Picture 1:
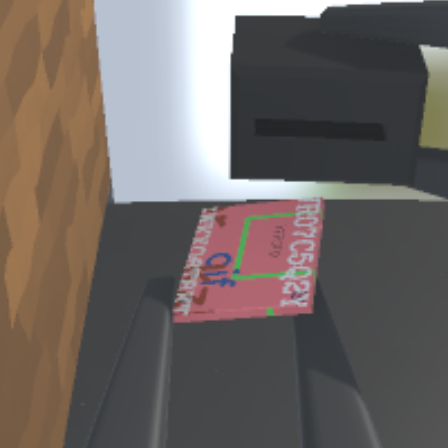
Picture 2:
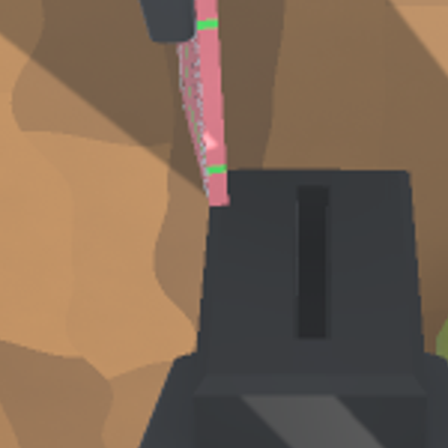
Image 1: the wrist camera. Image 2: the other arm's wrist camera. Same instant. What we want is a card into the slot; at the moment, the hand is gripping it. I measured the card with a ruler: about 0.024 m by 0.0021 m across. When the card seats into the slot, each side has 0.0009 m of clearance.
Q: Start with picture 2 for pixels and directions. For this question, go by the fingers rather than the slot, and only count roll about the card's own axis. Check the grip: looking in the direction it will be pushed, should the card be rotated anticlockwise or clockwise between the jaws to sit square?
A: It should be rotated clockwise between the jaws.
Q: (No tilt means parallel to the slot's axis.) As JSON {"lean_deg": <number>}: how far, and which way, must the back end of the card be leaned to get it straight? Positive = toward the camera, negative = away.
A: {"lean_deg": 6}
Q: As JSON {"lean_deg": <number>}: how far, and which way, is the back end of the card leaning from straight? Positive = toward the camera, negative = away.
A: {"lean_deg": -6}
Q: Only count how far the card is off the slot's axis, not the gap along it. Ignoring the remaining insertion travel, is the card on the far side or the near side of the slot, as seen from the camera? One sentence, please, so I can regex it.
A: It is on the far side.
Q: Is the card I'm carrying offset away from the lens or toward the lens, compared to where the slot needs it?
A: It's offset away from the lens.
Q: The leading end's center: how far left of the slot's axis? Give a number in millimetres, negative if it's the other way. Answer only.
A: 12.5
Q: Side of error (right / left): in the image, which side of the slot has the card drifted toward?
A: Left
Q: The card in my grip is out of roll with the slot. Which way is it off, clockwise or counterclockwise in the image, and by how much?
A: Counterclockwise, by 13°.
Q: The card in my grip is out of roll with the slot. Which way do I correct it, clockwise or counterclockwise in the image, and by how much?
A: Clockwise, by 13°.
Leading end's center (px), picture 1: (263, 206)
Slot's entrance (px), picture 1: (321, 130)
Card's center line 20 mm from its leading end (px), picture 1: (249, 269)
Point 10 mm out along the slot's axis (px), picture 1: (323, 156)
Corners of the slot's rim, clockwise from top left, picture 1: (254, 119), (388, 124), (386, 141), (254, 136)
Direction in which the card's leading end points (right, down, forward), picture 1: [0.15, -0.69, 0.71]
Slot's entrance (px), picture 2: (312, 256)
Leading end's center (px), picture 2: (203, 150)
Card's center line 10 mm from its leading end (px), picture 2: (198, 79)
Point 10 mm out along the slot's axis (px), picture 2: (312, 194)
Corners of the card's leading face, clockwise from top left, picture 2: (182, 101), (198, 99), (228, 205), (210, 208)
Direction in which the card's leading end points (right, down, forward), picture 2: [0.00, 0.68, 0.73]
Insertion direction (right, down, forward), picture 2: [0.00, 0.61, 0.79]
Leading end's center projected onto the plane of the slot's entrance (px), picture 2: (207, 197)
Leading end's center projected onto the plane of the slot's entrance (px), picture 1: (264, 185)
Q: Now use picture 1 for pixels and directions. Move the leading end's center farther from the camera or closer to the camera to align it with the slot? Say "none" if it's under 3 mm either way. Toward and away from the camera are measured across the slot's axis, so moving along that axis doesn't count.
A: Closer
